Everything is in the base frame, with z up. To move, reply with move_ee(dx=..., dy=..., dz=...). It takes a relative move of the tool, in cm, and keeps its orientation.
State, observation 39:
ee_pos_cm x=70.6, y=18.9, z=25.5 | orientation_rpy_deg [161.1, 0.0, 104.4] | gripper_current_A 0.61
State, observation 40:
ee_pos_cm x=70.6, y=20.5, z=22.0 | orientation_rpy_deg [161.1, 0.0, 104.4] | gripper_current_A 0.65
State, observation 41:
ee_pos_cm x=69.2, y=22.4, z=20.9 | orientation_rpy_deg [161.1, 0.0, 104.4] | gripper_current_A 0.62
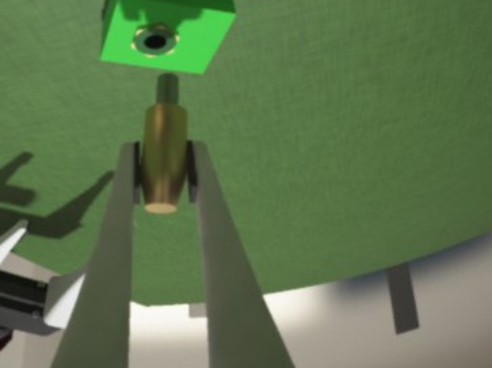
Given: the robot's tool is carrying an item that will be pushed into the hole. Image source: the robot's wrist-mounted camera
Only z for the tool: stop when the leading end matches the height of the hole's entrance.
move_ee(dx=0.0, dy=0.0, dz=-1.1)
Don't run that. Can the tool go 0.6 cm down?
move_ee(dx=0.0, dy=0.0, dz=-0.6)
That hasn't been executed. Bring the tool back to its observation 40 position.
move_ee(dx=1.4, dy=-1.9, dz=1.1)
